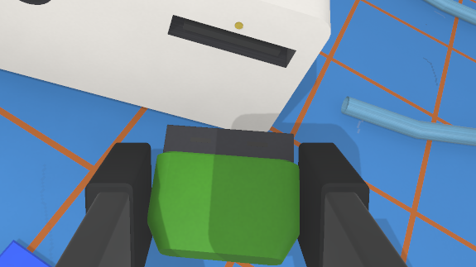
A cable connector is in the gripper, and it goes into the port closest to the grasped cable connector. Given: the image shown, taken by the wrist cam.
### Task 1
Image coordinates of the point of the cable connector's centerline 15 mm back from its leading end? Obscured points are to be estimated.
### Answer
(225, 192)

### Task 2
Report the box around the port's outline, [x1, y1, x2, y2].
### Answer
[167, 14, 296, 68]

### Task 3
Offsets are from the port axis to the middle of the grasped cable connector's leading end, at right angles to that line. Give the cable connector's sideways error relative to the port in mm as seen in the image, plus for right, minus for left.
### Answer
+2.9 mm

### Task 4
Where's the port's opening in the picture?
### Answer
(231, 42)

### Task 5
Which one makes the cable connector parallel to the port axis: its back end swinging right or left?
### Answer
Left

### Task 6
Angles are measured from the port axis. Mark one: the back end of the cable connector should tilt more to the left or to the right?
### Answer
left

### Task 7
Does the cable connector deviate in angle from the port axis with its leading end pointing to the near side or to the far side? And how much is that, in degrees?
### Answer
Near side, 10°

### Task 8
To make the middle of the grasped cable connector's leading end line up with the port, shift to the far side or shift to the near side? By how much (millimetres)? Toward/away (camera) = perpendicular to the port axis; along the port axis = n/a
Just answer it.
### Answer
Near side, 16.6 mm

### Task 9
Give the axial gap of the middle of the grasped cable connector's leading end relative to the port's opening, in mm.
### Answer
16.0 mm

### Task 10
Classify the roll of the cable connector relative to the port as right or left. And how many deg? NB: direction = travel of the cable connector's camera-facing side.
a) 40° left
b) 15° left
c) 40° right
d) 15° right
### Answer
b

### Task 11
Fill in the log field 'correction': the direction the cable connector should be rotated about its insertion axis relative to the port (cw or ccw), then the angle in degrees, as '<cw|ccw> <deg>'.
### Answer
cw 15

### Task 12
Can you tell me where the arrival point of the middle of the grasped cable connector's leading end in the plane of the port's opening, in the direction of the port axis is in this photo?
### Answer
(236, 85)

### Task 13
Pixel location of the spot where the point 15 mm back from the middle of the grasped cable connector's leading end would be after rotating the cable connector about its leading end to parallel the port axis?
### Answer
(222, 188)

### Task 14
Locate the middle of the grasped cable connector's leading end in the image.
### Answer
(230, 134)

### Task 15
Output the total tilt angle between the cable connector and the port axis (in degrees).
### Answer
10°
